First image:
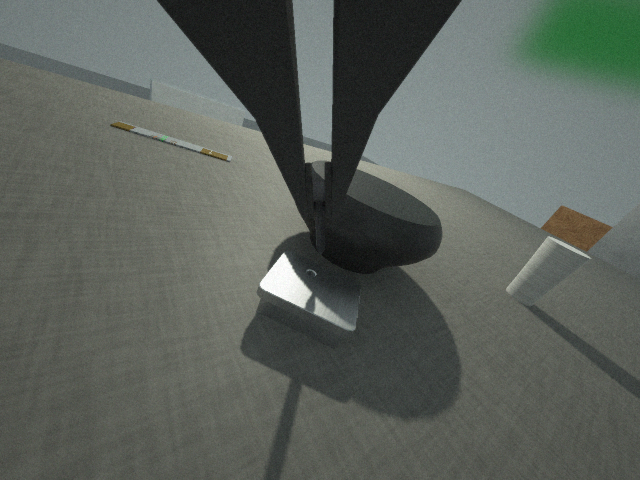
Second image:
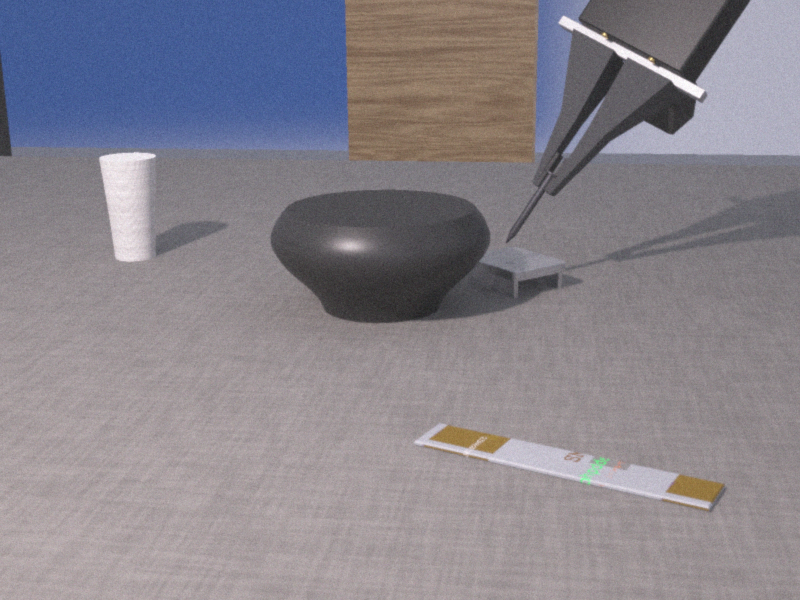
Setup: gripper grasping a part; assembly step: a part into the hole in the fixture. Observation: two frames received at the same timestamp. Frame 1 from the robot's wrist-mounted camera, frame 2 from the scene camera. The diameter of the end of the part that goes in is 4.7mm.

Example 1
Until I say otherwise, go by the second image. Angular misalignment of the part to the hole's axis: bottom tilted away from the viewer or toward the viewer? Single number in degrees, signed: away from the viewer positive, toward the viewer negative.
-12

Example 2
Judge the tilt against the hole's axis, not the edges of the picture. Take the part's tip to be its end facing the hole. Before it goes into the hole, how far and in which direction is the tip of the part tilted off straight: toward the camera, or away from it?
12° toward the camera

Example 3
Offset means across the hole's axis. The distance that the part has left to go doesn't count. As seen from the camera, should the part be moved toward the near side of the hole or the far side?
far

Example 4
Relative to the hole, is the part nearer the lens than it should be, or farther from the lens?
Nearer

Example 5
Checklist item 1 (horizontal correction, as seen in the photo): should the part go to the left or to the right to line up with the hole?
Right

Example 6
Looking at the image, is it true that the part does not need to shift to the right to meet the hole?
No

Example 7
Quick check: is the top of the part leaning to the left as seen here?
No.

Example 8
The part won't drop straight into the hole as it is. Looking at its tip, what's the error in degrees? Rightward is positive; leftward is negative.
-33°
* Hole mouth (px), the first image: [311, 272]
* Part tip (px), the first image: [320, 254]
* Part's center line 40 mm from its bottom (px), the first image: [319, 207]
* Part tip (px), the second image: [506, 243]
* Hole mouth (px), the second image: [509, 262]
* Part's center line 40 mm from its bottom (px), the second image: [543, 187]
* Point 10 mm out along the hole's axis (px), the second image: [509, 246]
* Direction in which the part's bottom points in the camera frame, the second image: [-0.54, 0.83, 0.12]
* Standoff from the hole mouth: 12 mm
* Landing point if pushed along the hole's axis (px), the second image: [505, 262]
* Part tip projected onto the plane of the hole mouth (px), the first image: [313, 271]
